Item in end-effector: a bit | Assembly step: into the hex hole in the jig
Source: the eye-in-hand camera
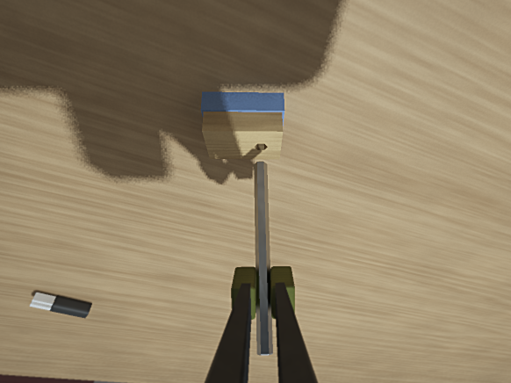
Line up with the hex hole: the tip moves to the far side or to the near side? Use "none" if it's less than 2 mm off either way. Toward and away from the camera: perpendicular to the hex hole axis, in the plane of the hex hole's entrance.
none
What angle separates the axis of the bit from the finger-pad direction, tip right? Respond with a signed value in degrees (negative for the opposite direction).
-1
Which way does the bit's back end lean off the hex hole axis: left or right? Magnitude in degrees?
Right, 1°
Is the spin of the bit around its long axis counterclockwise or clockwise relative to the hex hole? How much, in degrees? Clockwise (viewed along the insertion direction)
Unclear from this view: probably between 12° clockwise and 22° counterclockwise. I'd look again from closer, or from another side.
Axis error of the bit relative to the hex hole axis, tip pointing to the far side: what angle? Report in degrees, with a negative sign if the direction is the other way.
-3
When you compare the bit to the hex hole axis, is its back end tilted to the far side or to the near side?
Far side
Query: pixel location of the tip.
(260, 163)
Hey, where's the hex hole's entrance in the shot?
(260, 146)
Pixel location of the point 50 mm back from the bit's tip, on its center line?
(263, 275)
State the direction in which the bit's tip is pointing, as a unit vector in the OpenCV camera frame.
[-0.03, -0.94, 0.35]
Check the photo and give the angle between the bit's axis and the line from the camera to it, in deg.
64°
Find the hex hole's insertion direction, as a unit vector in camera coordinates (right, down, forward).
[-0.02, -0.92, 0.39]
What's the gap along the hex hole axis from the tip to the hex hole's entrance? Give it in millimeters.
8.3 mm
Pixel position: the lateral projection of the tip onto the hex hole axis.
(261, 162)
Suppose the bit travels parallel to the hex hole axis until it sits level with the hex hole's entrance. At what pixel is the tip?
(260, 147)
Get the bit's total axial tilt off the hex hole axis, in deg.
3°
